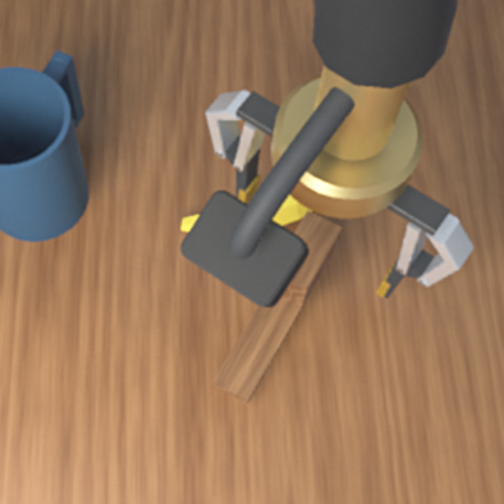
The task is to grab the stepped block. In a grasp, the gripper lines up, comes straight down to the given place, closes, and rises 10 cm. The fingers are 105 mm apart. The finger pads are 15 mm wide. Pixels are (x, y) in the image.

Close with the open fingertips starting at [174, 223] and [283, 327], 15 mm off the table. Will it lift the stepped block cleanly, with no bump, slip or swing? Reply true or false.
false
